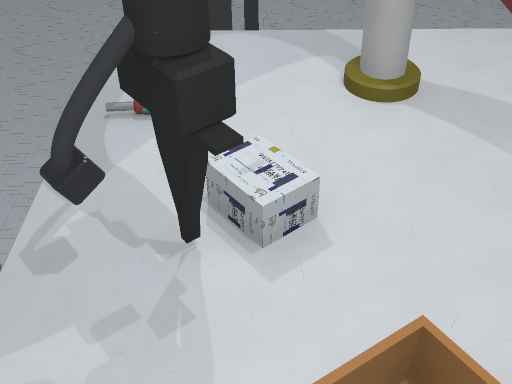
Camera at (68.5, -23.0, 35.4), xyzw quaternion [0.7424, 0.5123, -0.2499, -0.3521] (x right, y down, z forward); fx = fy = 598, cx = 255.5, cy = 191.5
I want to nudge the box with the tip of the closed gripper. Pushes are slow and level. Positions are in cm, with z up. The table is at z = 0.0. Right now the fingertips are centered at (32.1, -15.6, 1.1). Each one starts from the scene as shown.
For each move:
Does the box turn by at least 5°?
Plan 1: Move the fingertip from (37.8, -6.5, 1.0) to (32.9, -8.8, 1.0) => Yes.
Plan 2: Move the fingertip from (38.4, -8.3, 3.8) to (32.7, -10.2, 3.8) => Yes.
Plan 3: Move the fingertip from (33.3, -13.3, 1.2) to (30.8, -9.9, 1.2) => No.
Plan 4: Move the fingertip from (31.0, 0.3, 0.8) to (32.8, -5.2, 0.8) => Yes.
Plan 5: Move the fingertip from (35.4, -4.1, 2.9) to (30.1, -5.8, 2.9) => Yes.
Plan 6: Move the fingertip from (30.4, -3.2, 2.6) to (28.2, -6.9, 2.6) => Yes.
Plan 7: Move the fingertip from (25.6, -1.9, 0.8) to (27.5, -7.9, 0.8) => Yes.
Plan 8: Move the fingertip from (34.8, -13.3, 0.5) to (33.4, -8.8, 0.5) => Yes.
